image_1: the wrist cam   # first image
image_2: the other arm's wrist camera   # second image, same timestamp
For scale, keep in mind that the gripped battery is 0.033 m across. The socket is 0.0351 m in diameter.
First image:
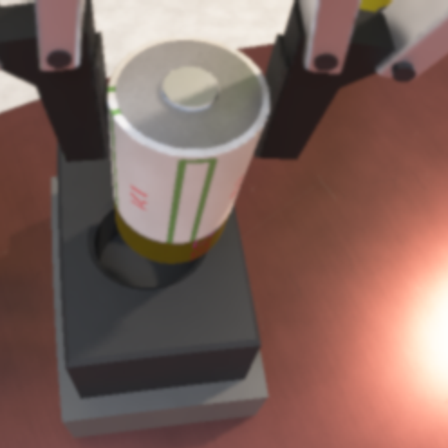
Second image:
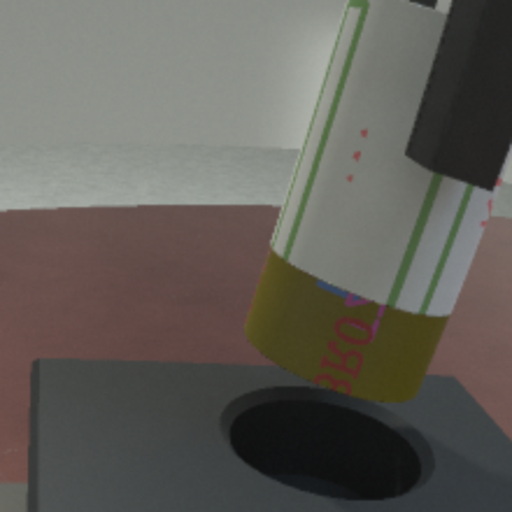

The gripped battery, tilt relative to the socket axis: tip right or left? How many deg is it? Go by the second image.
Left, 8 degrees
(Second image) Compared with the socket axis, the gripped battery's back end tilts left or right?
Right
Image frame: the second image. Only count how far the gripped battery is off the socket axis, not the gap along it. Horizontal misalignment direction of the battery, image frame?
left
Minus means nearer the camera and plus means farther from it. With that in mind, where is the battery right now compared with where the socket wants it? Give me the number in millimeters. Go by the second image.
+6.4 mm
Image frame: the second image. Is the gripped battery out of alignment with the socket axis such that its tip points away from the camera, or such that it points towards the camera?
Towards
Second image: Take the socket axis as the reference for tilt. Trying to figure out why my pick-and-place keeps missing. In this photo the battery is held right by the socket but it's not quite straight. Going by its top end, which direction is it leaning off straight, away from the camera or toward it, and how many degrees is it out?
Away from the camera, 5°
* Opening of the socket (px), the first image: (148, 236)
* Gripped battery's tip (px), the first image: (170, 213)
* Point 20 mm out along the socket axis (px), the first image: (147, 200)
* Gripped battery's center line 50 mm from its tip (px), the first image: (185, 119)
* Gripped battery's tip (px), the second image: (331, 358)
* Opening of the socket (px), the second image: (328, 436)
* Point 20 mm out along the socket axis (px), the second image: (351, 333)
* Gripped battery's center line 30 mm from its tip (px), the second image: (389, 199)
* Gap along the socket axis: 1.21 cm
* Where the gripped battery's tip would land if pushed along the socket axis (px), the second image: (318, 417)
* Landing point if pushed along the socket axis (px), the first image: (169, 235)
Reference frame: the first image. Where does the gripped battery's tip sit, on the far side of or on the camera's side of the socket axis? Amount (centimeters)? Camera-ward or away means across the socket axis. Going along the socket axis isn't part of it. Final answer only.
Far side, 0.05 cm
